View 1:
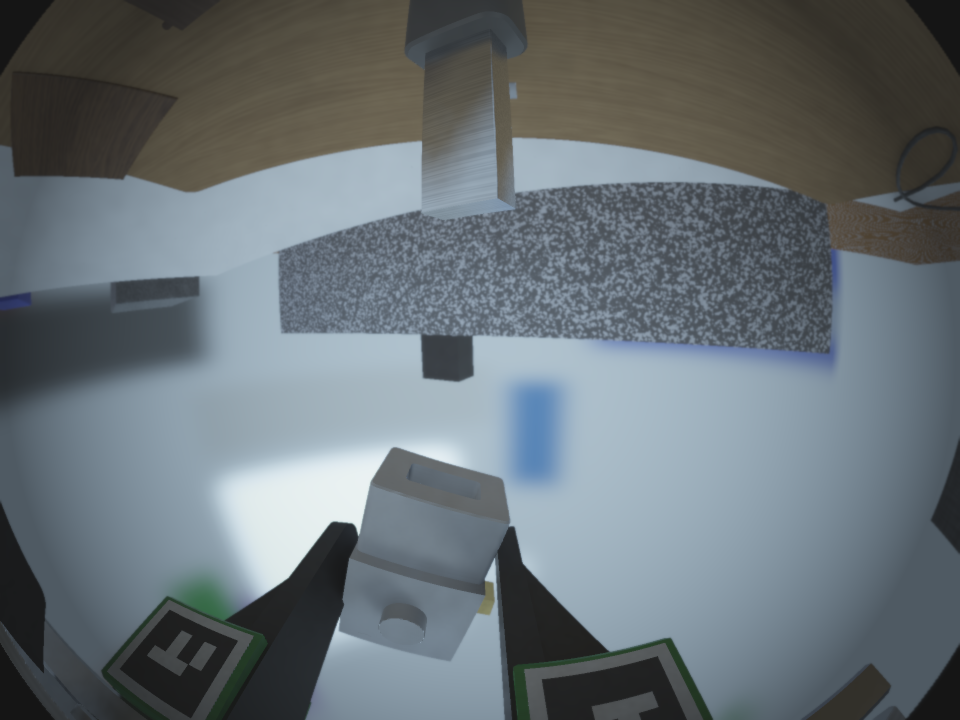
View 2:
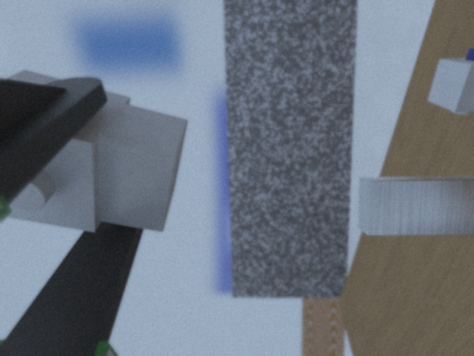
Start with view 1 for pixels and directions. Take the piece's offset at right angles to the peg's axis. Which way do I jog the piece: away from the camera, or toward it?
toward
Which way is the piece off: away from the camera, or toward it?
away
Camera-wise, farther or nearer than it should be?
Farther
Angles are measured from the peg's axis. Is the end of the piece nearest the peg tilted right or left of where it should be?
right
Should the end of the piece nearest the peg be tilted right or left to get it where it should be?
left
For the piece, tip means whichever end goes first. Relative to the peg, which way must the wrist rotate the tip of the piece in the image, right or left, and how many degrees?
Left, 19 degrees
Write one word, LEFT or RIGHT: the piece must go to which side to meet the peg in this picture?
RIGHT
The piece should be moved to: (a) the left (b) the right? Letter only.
b
